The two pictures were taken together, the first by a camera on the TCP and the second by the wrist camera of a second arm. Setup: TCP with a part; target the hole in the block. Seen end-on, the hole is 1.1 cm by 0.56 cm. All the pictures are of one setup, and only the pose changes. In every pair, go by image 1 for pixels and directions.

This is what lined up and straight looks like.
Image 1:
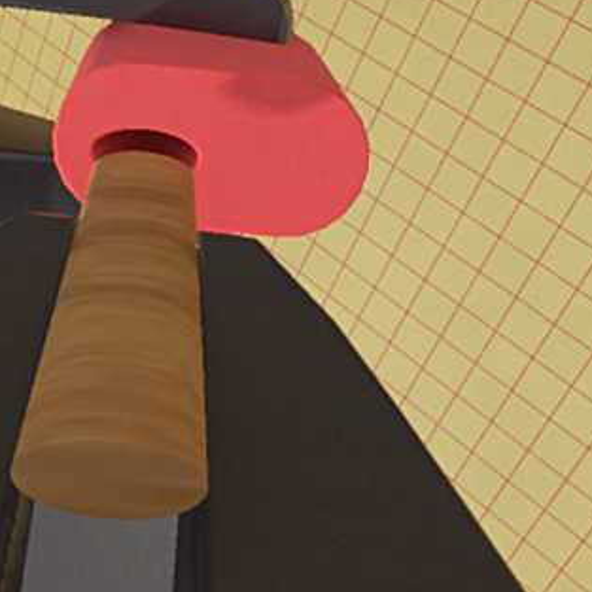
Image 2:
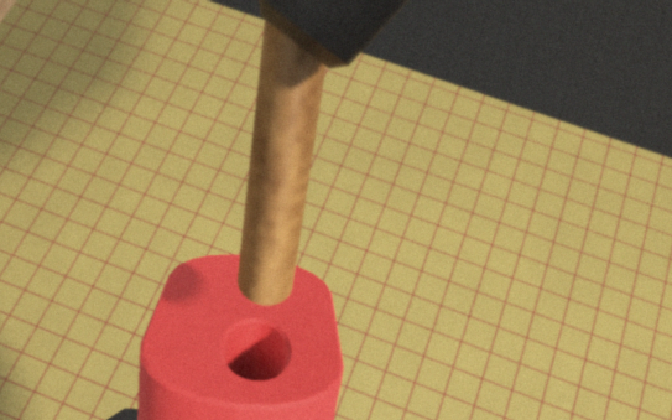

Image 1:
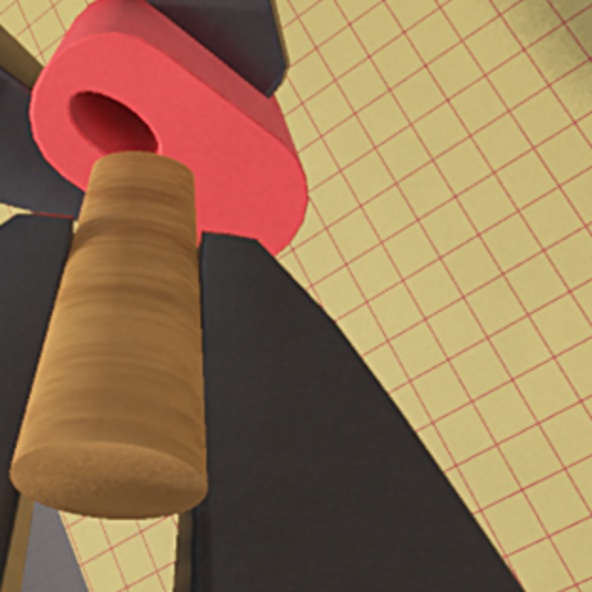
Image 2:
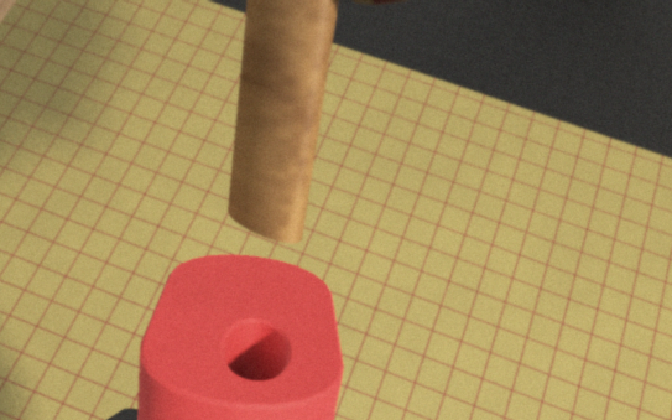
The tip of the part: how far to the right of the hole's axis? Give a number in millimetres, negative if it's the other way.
3.7

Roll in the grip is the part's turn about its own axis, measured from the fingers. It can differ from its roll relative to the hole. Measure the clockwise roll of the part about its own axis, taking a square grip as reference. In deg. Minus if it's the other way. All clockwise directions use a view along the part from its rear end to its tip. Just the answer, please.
0

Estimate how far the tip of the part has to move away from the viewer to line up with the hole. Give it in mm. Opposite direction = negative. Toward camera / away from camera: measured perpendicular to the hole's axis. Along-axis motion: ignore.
-1.2

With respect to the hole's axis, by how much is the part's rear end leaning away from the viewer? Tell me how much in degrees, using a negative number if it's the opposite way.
0

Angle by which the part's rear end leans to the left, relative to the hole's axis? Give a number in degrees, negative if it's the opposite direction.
0
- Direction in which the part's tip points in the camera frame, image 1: [-0.02, -0.30, 0.95]
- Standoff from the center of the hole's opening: 9.7 mm

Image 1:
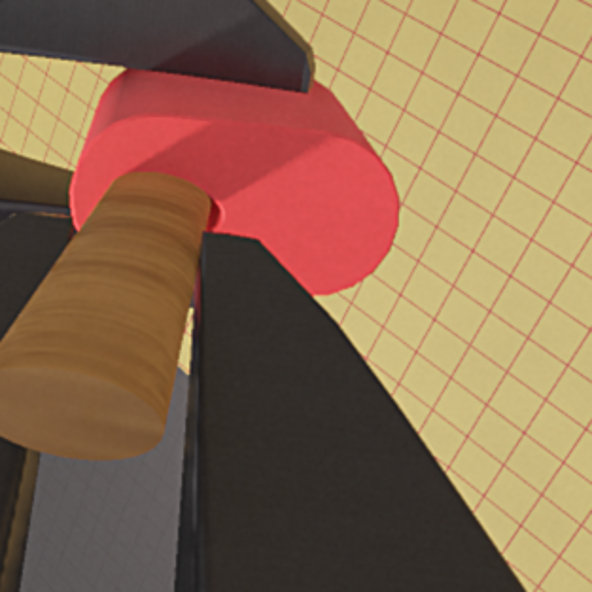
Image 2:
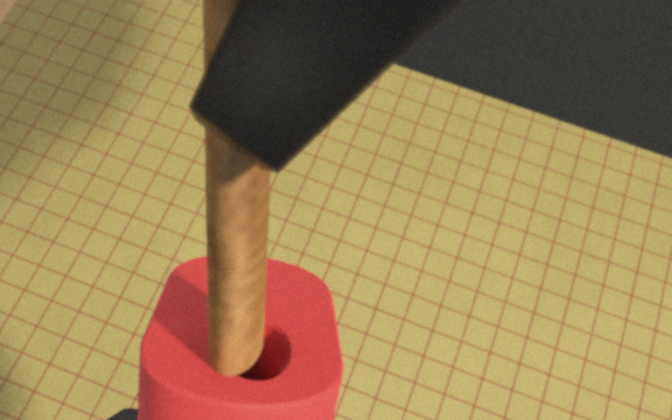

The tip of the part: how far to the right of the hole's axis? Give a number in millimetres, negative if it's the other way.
-0.7

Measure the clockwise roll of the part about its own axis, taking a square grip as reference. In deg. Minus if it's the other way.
4

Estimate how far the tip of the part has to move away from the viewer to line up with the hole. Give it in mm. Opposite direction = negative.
1.8

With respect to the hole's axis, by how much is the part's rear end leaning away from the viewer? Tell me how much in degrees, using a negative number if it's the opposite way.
-5

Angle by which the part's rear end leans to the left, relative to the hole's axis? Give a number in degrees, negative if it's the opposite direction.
5
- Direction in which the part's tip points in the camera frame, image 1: [0.06, -0.18, 0.98]
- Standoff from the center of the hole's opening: 0.6 mm

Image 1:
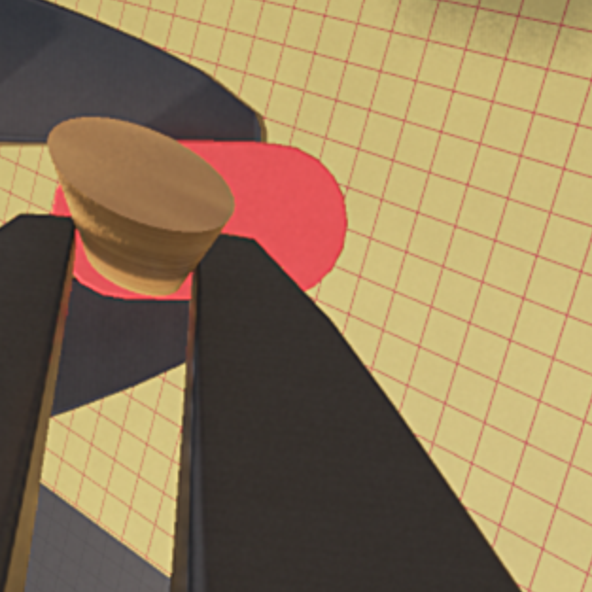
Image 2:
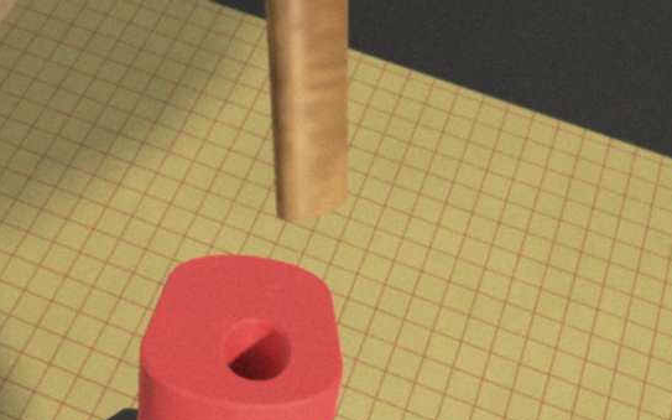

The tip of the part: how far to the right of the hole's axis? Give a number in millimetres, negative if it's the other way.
0.0

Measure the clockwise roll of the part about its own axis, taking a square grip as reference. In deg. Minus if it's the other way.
17

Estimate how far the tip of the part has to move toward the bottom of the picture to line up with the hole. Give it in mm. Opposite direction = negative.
-2.9

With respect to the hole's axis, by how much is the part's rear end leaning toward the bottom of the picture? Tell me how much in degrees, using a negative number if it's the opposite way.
-10

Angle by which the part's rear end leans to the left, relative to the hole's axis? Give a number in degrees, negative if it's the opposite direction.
-3
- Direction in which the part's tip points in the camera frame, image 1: [-0.07, 0.21, 0.98]
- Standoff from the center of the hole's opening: 12.7 mm
